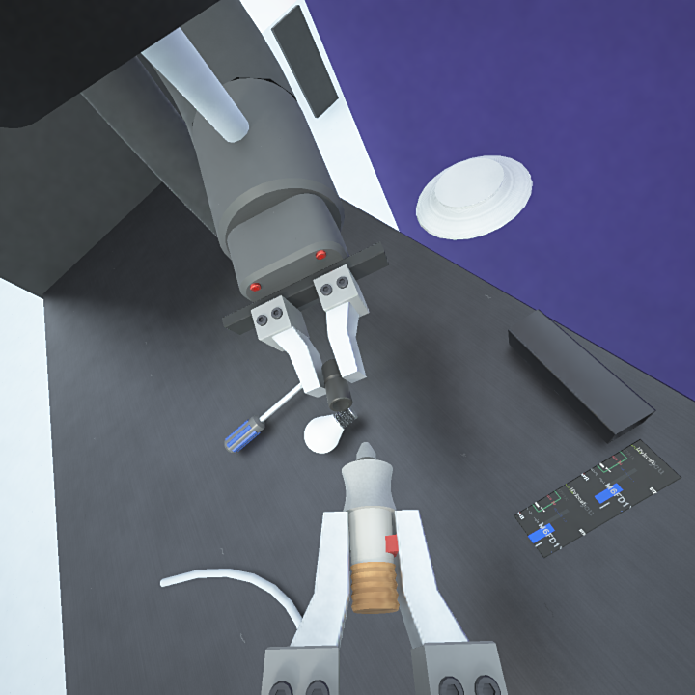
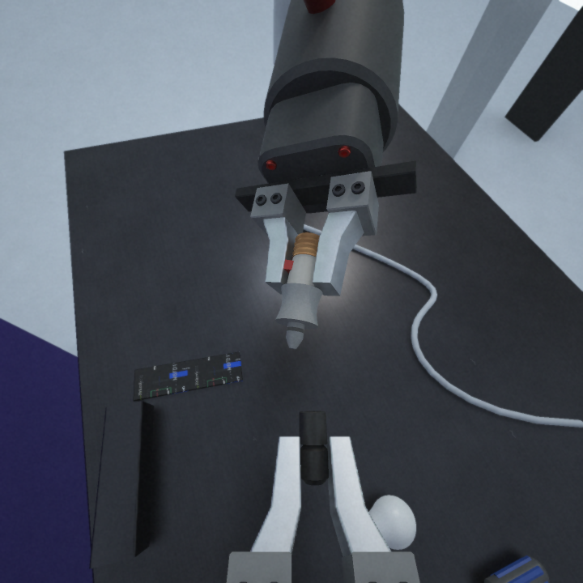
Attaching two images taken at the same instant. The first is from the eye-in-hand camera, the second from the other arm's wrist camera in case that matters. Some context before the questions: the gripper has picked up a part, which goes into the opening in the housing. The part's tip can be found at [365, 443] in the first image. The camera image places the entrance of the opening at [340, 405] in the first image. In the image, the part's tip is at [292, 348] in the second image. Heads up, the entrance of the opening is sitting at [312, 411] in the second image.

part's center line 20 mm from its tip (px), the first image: [368, 499]
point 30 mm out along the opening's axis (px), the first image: [355, 471]
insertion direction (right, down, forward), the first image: [-0.19, -0.71, 0.68]
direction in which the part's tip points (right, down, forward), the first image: [-0.02, -0.73, 0.68]
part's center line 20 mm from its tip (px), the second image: [300, 301]
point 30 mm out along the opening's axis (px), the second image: [310, 335]
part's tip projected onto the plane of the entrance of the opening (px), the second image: [293, 412]
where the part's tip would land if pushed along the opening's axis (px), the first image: [352, 392]
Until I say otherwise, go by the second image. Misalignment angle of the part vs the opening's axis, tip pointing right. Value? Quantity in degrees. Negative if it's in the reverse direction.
-9.7
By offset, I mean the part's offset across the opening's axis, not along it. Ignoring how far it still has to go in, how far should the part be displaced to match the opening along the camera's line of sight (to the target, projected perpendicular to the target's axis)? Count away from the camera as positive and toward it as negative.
+5.3 mm
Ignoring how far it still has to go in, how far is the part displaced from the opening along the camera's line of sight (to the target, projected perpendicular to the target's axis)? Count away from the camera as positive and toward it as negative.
-5.3 mm
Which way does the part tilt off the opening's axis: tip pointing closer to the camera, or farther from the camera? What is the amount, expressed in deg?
2.6° farther
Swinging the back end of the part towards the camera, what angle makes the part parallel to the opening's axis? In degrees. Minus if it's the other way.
-2.6
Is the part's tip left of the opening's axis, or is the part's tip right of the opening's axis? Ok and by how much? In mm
7.4 mm left
